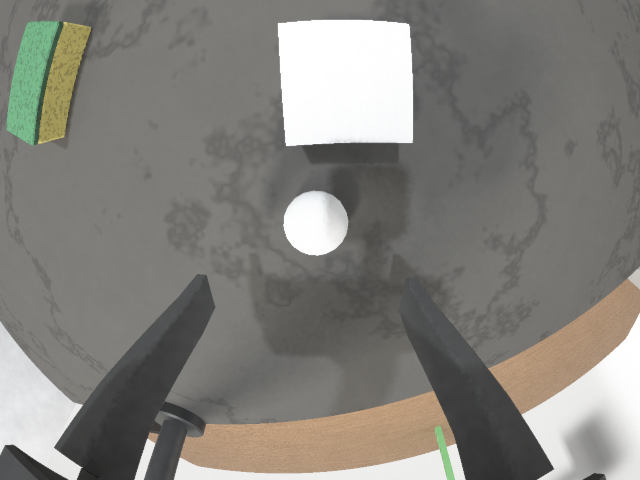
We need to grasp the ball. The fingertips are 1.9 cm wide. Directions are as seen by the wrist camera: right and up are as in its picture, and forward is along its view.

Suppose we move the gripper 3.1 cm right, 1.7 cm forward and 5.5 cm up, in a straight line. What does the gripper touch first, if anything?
Nothing

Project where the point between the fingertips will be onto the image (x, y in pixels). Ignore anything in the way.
[370, 176]

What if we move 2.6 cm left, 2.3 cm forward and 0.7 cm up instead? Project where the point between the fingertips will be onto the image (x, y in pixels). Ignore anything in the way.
[257, 272]
